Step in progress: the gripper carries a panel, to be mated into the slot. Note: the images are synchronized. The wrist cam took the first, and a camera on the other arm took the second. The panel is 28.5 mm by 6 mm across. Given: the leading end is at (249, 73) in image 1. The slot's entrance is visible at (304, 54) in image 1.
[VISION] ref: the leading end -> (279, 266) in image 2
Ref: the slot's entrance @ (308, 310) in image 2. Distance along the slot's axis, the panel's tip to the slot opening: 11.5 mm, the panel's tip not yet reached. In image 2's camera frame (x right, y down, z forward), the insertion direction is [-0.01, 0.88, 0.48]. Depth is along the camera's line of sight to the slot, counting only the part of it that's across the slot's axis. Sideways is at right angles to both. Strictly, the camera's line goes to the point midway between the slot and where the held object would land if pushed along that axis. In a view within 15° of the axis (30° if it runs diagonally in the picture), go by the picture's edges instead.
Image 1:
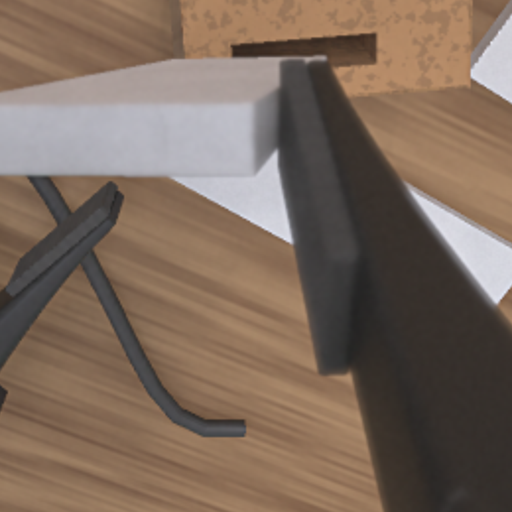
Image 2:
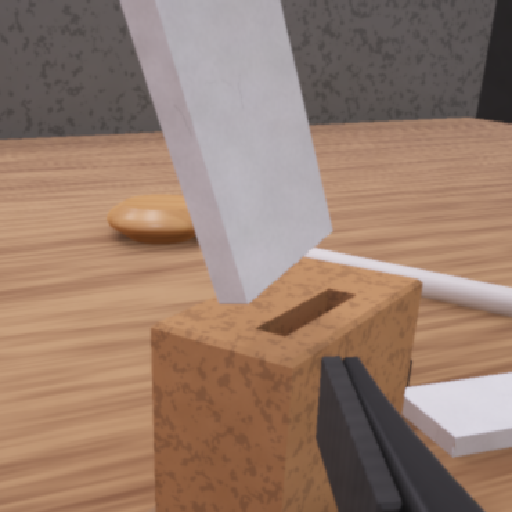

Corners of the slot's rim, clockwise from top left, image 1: (230, 44), (377, 32), (377, 64), (232, 76)
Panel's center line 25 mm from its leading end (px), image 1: (227, 82)
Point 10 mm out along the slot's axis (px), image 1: (312, 68)
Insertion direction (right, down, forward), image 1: [-0.04, -0.34, 0.94]
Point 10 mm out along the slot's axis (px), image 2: (313, 259)
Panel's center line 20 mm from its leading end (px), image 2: (247, 152)
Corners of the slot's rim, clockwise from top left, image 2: (254, 328), (328, 288), (357, 294), (285, 336)
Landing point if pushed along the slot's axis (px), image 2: (275, 328)
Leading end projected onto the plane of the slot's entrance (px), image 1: (244, 57)
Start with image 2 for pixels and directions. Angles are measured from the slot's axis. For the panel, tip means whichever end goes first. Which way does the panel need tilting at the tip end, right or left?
Left
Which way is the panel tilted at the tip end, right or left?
Right
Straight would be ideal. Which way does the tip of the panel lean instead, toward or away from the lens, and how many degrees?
Away from the lens, 5°
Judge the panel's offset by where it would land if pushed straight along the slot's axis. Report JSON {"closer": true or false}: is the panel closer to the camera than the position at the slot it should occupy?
{"closer": true}
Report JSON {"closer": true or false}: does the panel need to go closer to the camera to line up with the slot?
{"closer": false}
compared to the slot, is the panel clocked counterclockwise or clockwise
clockwise
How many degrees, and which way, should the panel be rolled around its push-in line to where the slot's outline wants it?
2° counterclockwise.
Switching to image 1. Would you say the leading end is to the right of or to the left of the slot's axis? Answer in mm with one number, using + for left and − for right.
11
